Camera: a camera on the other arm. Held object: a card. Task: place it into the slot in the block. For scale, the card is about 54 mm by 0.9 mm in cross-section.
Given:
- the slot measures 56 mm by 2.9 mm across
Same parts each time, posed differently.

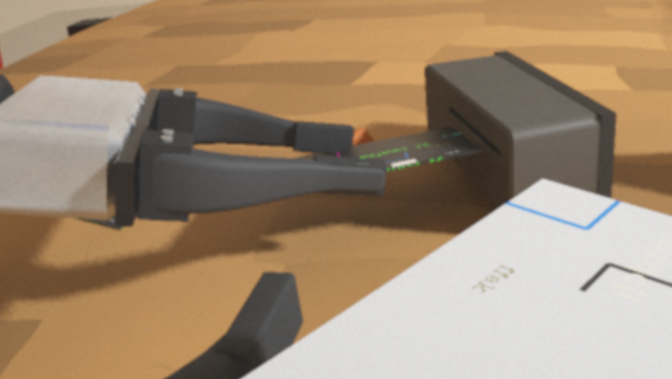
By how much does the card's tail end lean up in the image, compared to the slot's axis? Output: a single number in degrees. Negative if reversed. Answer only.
-1
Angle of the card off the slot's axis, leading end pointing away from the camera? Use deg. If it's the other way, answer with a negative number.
-7

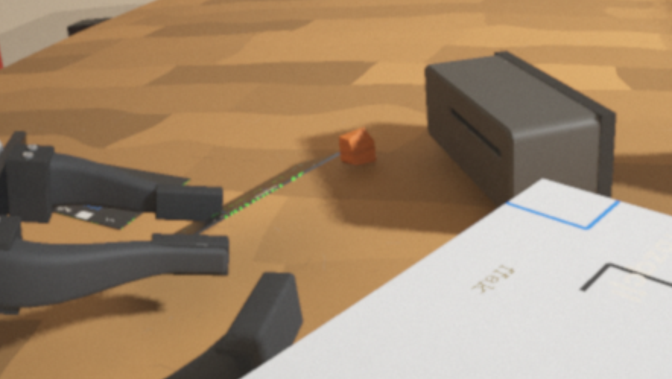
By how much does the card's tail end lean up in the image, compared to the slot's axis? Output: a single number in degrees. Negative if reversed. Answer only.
-17
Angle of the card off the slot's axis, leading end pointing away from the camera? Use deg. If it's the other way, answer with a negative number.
14

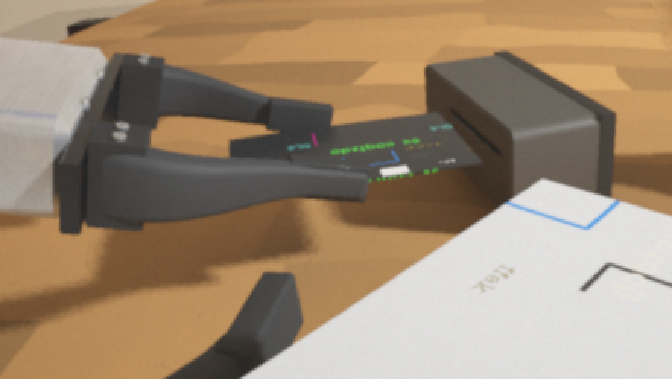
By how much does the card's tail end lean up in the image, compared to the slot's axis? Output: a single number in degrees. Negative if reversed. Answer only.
2
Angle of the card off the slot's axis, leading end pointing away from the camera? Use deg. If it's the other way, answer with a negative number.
-2

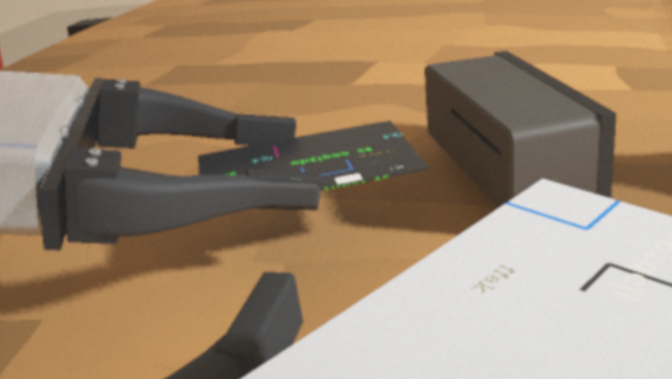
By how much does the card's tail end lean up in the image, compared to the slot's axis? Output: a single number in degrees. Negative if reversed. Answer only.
0
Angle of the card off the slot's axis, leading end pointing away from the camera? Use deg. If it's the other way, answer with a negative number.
0

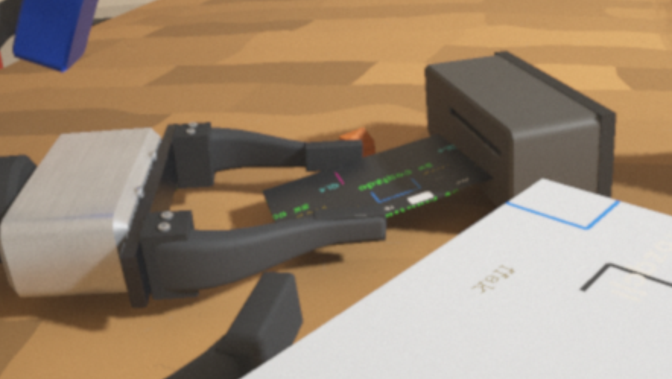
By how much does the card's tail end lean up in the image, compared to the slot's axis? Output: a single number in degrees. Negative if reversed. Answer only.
-7
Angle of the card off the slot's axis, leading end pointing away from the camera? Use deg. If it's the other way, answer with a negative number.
1

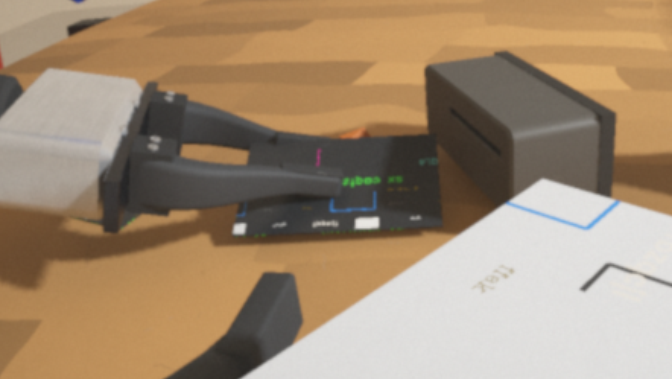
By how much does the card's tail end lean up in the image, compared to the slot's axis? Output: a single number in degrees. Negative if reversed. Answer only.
8
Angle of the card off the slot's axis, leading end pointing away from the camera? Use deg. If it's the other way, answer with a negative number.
-15
